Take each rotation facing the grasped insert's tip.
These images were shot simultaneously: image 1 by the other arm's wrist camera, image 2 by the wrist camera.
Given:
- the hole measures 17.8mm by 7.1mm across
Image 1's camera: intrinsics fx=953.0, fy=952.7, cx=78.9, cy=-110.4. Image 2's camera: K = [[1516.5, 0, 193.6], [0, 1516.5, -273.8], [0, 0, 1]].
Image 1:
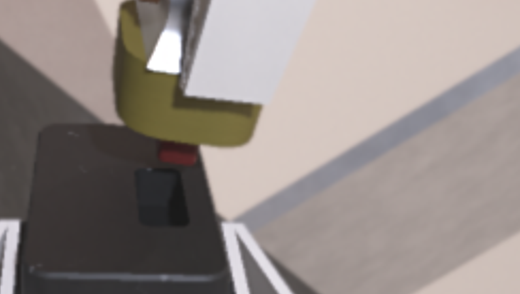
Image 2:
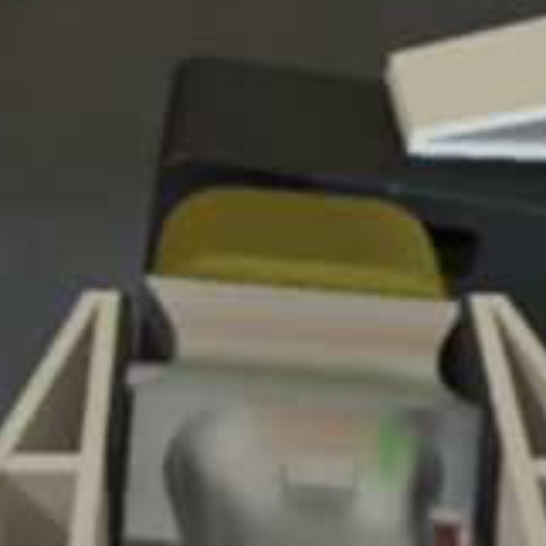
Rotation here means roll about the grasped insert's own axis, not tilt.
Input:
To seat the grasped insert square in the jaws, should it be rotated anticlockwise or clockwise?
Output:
clockwise
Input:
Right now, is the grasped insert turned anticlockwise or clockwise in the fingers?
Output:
anticlockwise
